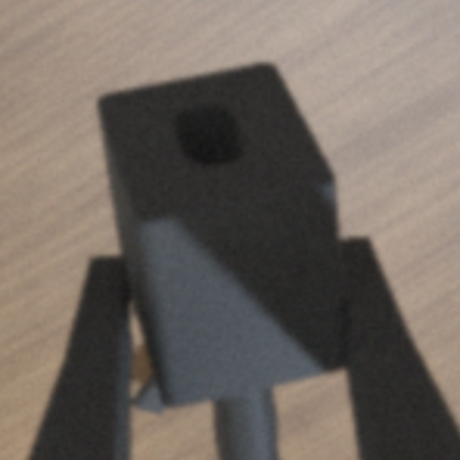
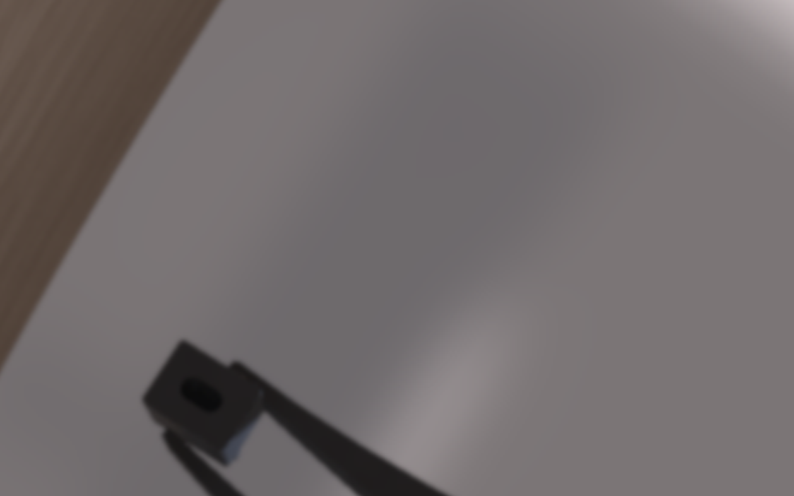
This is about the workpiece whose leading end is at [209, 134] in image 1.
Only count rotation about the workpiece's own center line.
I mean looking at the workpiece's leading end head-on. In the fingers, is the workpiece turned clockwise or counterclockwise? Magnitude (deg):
11 degrees counterclockwise
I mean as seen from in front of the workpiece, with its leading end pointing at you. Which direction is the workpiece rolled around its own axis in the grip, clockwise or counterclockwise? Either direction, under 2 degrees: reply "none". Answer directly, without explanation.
counterclockwise
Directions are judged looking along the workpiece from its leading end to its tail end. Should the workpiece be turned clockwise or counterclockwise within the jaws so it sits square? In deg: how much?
11 degrees clockwise
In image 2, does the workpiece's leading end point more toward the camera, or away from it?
toward
